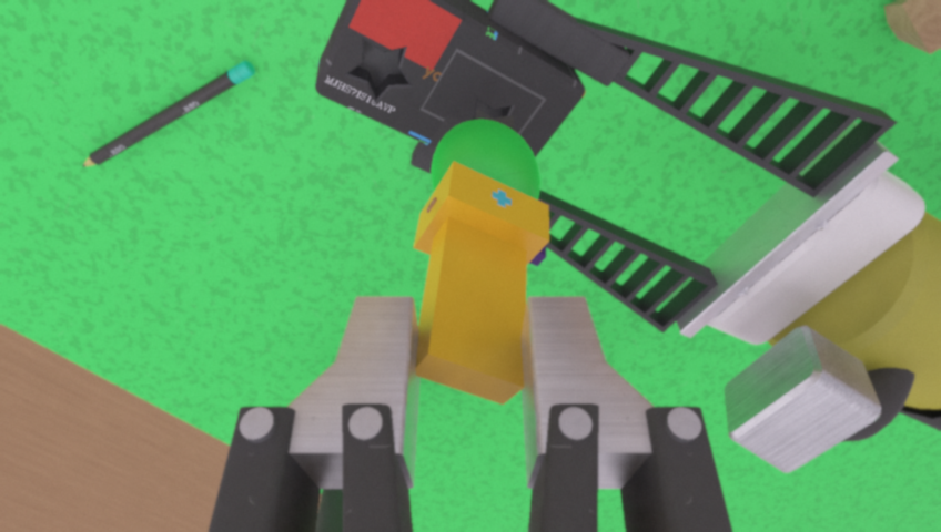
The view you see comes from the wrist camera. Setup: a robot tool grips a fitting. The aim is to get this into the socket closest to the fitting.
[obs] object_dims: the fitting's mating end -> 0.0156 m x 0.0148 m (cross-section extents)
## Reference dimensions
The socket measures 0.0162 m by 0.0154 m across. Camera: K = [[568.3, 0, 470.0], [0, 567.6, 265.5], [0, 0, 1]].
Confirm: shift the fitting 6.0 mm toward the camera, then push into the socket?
Not yet. That move goes the wrong way. Swing the fitting's back end 12° right, pivoting on its leading end. Turn it 5° clockwise, as seen from its back end. Move the fitting 6.0 mm away from the camera. Then guide it straight in.
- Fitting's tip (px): x=490, y=131
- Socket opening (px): x=488, y=125
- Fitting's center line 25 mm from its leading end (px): x=484, y=193
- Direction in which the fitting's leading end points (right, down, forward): [0.08, -0.74, 0.67]
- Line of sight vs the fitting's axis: 34°
